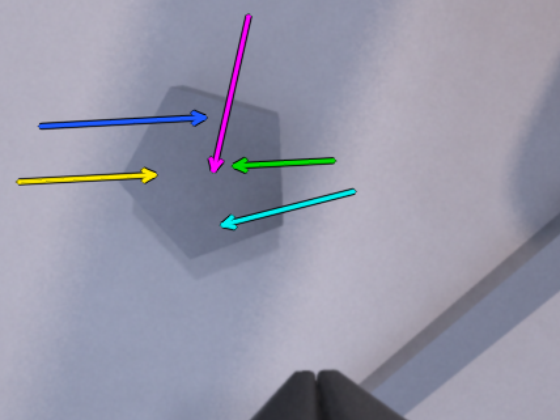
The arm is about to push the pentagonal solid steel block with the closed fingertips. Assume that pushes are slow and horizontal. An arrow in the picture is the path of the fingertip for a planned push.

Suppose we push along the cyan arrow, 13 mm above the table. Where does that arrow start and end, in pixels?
From [353, 191] to [223, 224]

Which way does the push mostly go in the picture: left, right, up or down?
left

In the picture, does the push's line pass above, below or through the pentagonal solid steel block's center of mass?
Below it

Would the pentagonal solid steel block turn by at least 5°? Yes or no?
Yes
